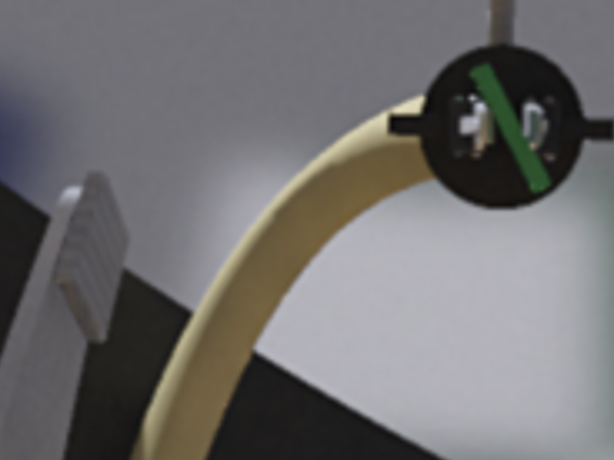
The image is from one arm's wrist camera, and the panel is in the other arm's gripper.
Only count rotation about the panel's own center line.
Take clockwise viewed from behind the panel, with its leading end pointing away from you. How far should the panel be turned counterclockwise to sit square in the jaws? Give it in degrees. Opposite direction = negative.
+29
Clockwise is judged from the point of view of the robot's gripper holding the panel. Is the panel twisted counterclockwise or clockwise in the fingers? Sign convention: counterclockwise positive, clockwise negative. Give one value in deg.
-29
